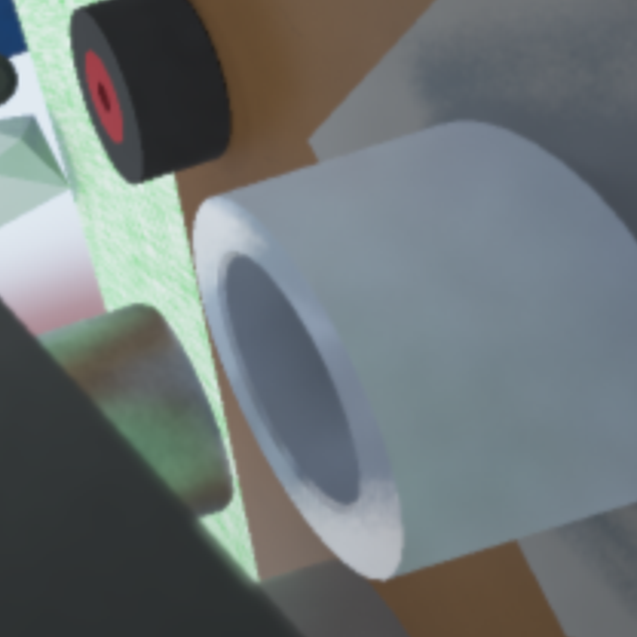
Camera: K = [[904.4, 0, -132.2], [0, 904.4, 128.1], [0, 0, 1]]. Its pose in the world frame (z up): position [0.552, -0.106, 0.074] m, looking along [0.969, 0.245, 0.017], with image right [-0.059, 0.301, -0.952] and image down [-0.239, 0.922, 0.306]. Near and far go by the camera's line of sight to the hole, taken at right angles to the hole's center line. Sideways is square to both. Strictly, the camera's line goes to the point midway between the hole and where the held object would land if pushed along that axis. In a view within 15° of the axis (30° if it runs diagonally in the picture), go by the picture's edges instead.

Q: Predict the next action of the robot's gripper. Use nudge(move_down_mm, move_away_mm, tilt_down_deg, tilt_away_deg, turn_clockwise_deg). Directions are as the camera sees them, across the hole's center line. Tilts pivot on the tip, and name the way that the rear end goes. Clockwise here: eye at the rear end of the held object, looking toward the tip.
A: nudge(0.7, -5.5, 0, 0, 0)
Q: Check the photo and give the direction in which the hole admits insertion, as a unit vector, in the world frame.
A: [0.00, 0.00, -1.00]
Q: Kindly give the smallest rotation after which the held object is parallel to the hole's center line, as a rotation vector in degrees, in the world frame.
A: [0, 0, 0]
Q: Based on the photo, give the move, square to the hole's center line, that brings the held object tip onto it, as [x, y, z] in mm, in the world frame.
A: [-4.9, -2.6, 0.0]
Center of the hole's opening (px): (280, 377)
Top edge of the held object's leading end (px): (145, 305)
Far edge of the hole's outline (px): (247, 386)
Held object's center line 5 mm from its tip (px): (146, 412)
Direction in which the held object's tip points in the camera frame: [0.95, -0.31, -0.02]
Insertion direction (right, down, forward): [0.95, -0.31, -0.02]
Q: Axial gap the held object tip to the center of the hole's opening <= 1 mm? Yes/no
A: No
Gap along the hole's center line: 11 mm
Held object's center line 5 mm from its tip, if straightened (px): (146, 412)
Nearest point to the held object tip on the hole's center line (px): (196, 403)
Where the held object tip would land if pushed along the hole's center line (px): (264, 375)
